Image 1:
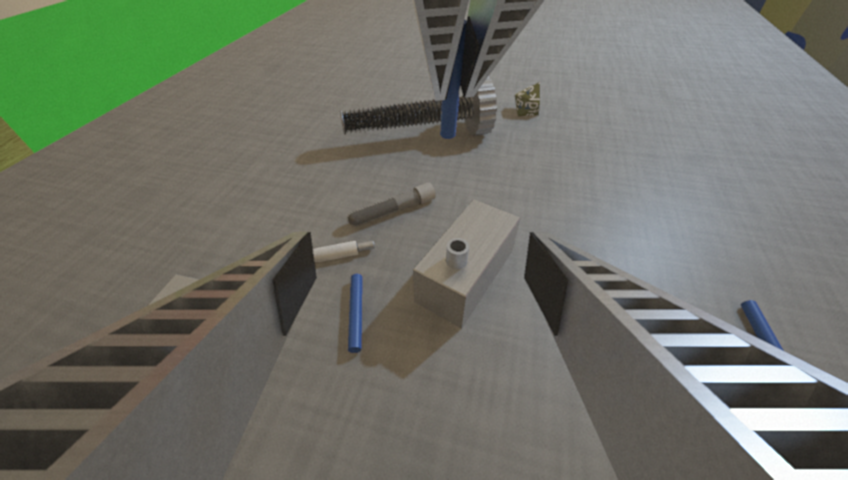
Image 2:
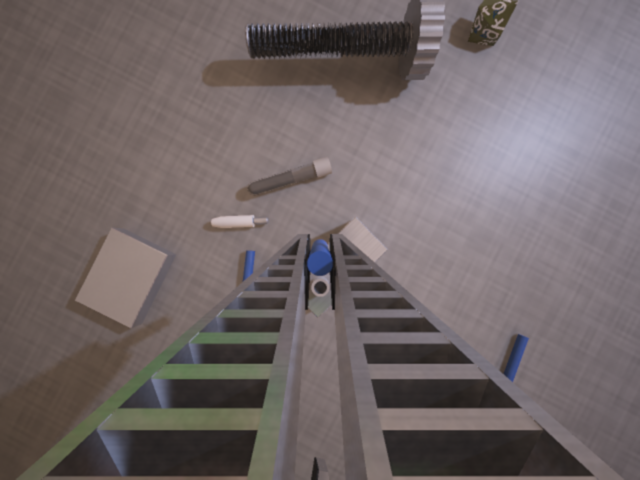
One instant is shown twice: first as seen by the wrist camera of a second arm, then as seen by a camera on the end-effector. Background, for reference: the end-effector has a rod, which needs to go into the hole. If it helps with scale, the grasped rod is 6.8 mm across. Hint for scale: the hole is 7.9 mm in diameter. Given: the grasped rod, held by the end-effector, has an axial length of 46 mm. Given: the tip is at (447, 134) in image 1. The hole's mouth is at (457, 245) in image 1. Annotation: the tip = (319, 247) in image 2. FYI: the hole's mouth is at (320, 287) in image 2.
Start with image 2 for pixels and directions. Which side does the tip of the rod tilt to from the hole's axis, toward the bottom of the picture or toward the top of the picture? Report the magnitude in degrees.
5° up
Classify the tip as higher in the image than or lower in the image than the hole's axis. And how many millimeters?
25.3 mm higher
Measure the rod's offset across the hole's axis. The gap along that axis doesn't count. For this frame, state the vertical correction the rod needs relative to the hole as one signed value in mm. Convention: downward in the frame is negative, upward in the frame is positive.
-25.3 mm
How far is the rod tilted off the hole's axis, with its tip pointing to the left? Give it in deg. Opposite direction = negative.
0
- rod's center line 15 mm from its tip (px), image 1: (450, 103)
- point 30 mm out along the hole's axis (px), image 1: (462, 198)
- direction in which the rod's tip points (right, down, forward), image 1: [-0.01, 0.62, 0.78]
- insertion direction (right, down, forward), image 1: [0.01, 0.69, 0.73]
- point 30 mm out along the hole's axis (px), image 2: (320, 297)
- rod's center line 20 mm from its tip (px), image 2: (319, 252)
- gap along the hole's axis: 45.9 mm
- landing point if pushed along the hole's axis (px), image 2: (319, 246)
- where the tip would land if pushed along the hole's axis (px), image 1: (444, 211)
